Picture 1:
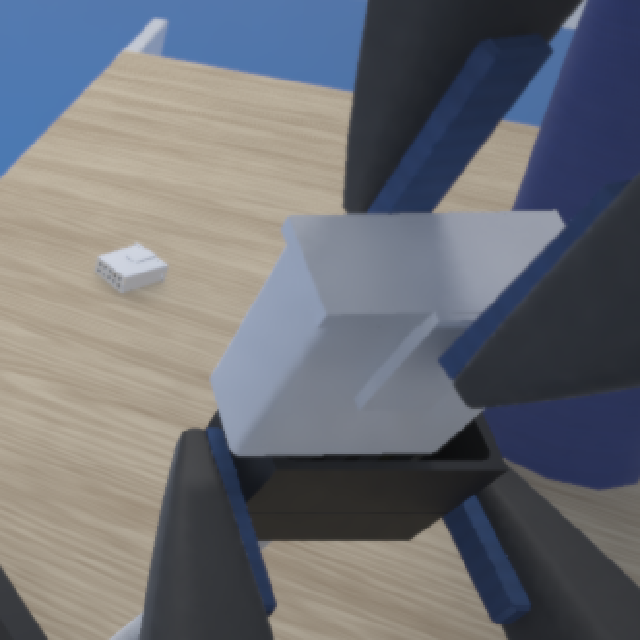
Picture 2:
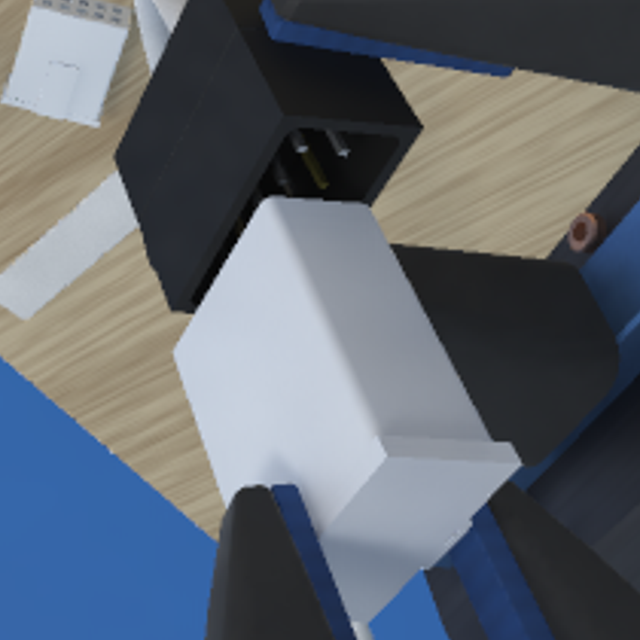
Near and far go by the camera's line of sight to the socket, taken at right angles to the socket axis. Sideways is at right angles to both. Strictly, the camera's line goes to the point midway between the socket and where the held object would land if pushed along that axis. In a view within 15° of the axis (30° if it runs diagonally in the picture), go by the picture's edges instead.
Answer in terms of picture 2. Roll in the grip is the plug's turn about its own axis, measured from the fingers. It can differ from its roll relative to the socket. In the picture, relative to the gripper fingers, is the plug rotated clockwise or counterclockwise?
It's rotated clockwise.
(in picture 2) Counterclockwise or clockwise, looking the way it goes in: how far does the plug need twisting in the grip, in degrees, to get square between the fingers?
counterclockwise, 8 degrees
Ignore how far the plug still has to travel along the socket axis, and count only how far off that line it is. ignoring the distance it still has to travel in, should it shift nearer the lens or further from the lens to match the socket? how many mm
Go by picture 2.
nearer the lens, 5.3 mm
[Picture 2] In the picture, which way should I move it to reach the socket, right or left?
right
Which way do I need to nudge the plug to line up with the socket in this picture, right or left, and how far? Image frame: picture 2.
Right, 4.3 mm
